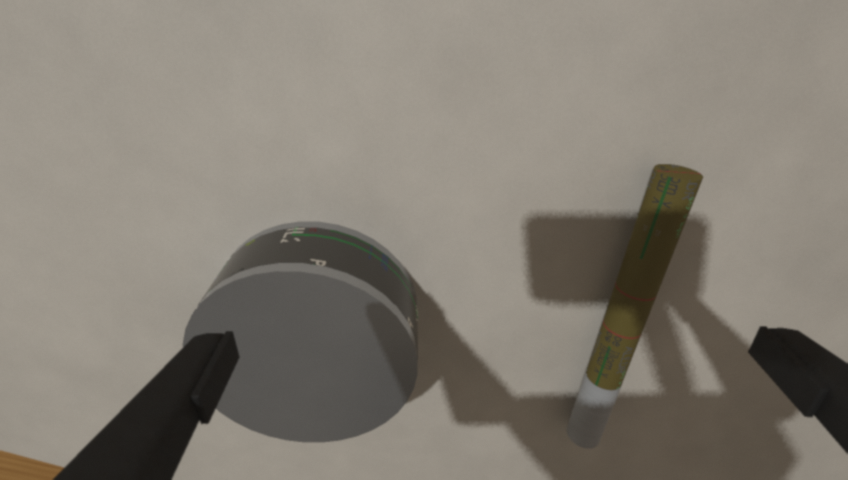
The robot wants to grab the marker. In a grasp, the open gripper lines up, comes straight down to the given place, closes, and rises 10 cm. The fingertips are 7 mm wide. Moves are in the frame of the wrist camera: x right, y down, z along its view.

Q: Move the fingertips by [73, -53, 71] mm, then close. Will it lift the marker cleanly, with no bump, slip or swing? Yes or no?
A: No

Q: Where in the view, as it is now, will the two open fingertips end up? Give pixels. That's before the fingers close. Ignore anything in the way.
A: [530, 144] and [817, 142]

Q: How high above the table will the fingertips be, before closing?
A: 6 mm
